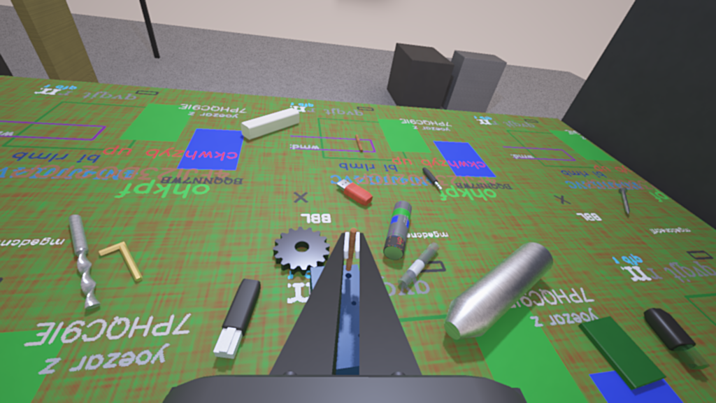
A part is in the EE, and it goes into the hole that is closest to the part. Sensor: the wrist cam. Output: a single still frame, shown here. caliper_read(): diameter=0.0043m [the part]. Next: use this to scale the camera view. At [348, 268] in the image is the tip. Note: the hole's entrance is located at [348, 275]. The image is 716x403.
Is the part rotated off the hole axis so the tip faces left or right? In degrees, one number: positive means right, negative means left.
2
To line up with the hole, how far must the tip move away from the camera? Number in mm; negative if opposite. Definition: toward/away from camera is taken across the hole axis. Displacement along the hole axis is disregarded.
-0.1
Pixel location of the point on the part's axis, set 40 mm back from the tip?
[353, 230]
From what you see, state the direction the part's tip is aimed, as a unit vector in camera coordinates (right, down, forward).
[-0.10, 0.76, 0.64]
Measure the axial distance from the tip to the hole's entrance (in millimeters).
7.8 mm
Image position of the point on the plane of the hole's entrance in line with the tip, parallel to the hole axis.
[347, 275]
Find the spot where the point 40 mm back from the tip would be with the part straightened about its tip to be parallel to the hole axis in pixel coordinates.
[356, 230]
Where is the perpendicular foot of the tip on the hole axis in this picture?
[349, 269]
